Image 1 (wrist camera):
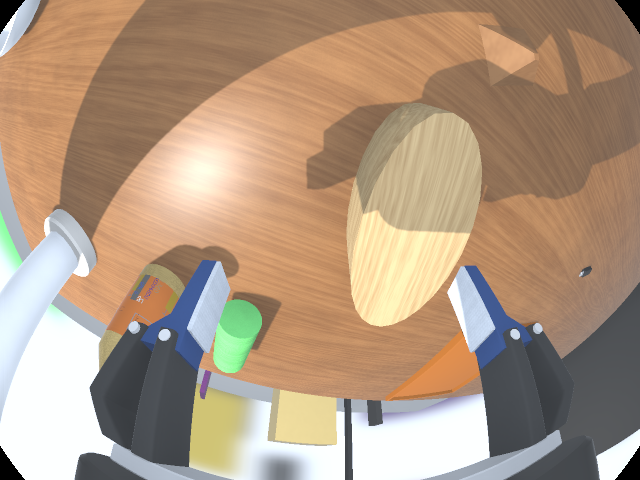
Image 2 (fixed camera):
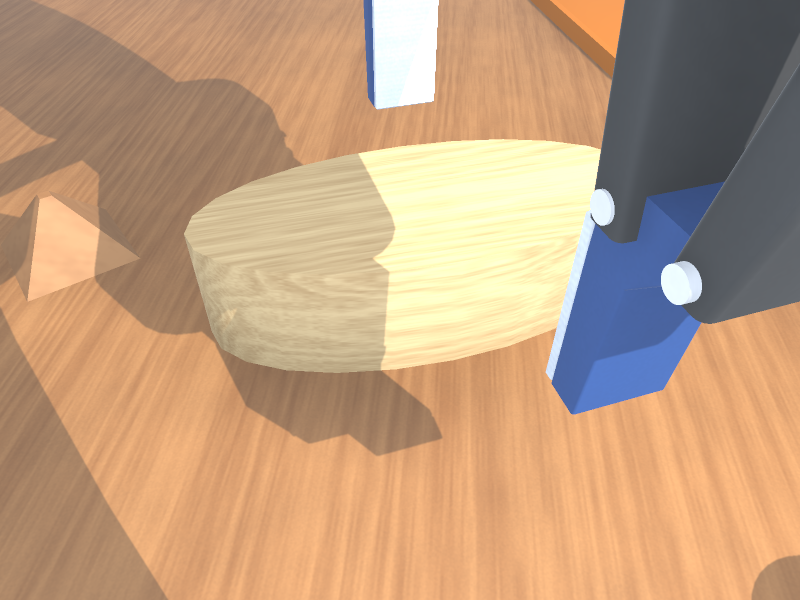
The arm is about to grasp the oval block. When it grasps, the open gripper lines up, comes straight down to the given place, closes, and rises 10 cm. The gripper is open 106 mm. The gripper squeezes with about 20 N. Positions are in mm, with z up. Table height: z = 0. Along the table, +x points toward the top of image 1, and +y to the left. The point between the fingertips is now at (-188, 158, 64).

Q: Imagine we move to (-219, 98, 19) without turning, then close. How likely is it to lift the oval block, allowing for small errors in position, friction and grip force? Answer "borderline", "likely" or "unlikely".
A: borderline

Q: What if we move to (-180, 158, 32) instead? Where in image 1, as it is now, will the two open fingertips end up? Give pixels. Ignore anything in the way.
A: (241, 223) and (436, 228)

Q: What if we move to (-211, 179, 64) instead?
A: (203, 303) and (401, 312)

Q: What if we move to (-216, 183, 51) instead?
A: (208, 291) and (389, 298)

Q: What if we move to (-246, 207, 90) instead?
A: (174, 363) and (345, 384)

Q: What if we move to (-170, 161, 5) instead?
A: (247, 185) and (420, 191)

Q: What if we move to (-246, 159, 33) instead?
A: (260, 301) and (407, 304)

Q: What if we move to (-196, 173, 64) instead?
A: (204, 285) and (421, 292)

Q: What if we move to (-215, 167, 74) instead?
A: (220, 325) and (425, 330)
